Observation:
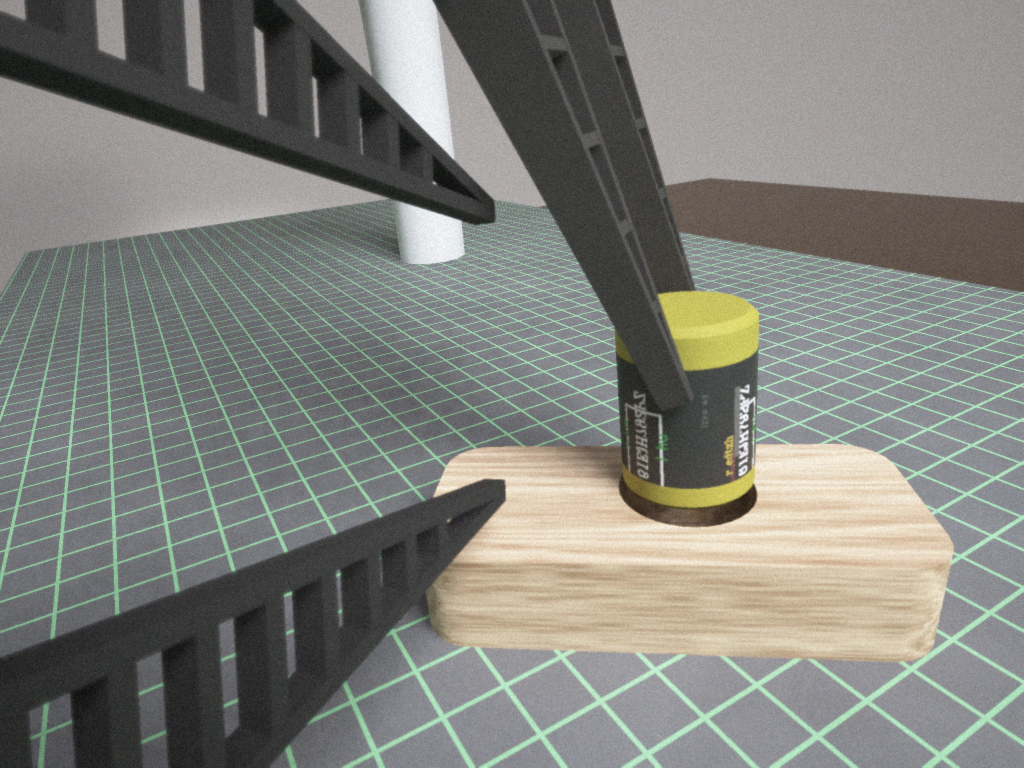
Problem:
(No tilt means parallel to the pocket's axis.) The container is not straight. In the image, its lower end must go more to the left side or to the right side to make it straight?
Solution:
left
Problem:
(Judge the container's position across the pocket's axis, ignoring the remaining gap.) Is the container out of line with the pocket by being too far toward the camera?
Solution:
No
